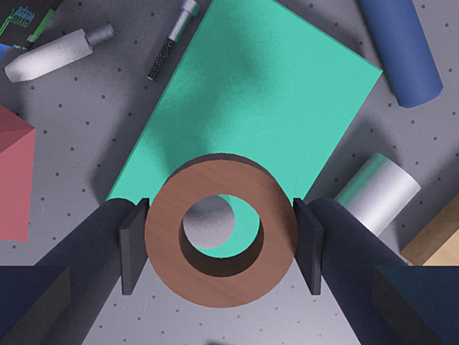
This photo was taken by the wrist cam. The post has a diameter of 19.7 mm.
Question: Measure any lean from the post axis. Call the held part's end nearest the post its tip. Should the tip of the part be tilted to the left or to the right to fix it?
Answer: The tip should be tilted to the left.

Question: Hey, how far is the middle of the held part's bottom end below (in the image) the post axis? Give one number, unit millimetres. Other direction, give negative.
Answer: -4.7
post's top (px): (206, 221)
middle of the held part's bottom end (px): (221, 221)
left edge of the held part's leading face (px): (153, 221)
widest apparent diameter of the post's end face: 57 px
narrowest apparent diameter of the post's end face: 55 px
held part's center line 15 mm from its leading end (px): (221, 234)
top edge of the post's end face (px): (206, 193)
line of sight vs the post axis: 14.0 deg
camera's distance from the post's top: 17.5 cm
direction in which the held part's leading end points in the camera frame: [0.00, -0.24, 0.97]

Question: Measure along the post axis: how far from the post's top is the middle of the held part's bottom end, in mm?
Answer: Hard to tell when looking along the axis: roughly 3 to 22 mm. A look from the side would help.
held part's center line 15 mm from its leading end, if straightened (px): (223, 234)
